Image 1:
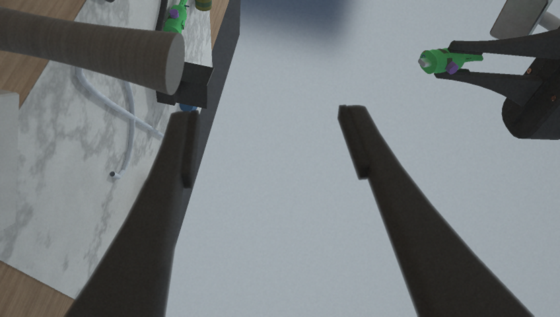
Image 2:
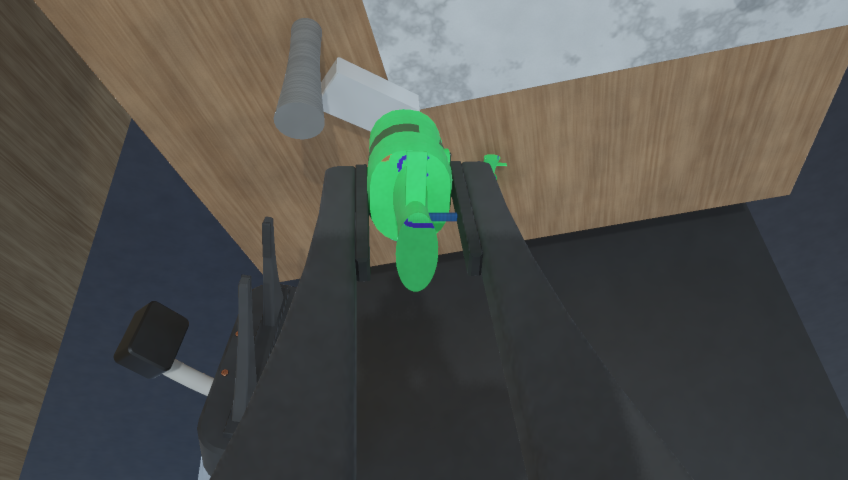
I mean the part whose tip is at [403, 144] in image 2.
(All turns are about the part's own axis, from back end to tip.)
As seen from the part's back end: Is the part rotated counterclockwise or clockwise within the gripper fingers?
clockwise
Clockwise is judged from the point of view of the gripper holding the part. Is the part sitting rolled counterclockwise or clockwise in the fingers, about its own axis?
clockwise
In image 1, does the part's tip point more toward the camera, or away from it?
toward
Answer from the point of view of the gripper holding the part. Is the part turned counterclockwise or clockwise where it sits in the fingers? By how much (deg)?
clockwise, 3 degrees
